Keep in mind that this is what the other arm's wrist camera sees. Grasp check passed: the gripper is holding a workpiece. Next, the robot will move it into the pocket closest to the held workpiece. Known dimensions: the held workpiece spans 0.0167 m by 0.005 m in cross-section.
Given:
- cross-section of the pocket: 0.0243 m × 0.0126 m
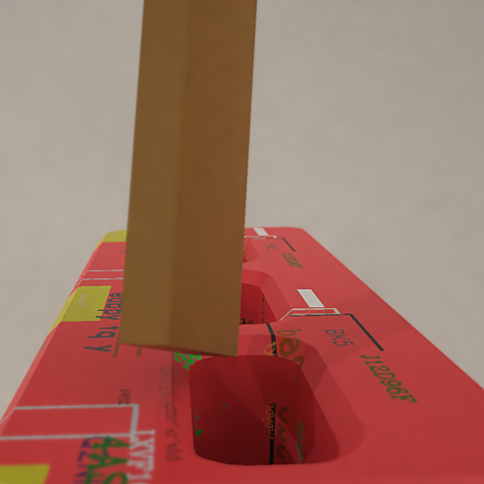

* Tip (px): [184, 351]
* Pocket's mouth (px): [254, 385]
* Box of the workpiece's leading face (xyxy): [116, 343, 239, 357]
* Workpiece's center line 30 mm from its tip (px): [203, 54]
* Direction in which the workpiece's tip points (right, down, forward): [-0.06, 0.99, -0.09]
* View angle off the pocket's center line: 65°
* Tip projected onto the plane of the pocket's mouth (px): [185, 386]
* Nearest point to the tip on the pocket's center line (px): [255, 349]

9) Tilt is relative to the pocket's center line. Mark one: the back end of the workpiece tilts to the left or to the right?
right

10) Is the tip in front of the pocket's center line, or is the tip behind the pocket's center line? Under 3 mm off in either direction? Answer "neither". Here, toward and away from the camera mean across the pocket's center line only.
neither

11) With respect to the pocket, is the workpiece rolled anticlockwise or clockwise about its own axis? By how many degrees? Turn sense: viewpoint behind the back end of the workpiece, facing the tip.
Clockwise, 27°

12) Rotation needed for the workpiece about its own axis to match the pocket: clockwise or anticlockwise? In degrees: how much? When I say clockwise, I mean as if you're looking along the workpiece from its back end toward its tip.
Anticlockwise, 27°

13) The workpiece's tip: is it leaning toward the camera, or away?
toward

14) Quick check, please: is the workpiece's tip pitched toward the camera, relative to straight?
Yes

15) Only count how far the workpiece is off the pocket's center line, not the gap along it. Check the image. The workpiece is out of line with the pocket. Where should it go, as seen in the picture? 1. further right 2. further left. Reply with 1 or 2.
1

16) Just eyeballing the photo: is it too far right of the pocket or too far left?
It's too far left.
